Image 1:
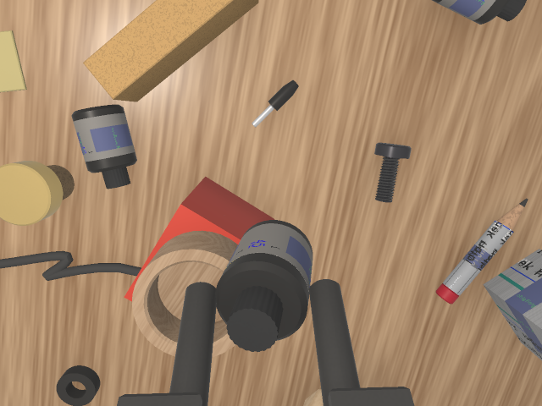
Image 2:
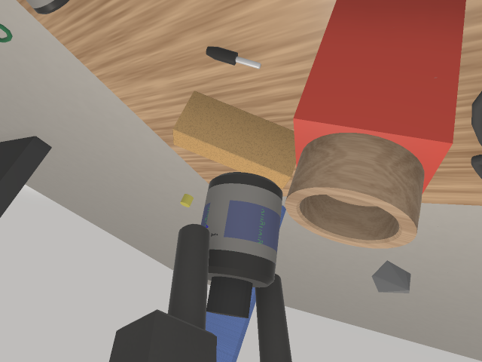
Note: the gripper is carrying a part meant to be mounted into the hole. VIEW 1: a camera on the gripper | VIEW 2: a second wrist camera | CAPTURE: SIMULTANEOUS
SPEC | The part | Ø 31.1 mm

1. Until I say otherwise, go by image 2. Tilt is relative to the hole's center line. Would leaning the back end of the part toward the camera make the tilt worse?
No
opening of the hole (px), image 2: (345, 221)
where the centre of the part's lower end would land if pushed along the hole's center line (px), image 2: (248, 180)
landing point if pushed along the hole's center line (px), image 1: (275, 249)
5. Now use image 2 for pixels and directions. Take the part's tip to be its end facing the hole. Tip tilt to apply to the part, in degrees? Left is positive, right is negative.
-12°
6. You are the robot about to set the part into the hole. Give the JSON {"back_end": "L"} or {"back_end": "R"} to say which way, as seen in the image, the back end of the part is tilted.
{"back_end": "R"}
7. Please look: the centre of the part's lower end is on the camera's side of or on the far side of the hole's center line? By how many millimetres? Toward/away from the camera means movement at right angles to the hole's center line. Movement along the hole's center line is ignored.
camera's side, 9.2 mm
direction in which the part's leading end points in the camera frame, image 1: [0.16, -0.33, 0.93]
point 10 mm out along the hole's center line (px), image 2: (340, 242)
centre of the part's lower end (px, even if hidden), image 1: (276, 252)
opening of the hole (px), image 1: (193, 306)
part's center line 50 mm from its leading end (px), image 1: (252, 329)
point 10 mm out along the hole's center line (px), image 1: (189, 318)
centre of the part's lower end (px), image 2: (246, 186)
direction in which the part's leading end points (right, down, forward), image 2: [0.15, -0.90, 0.40]
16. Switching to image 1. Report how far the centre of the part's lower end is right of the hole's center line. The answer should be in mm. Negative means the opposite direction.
31.5
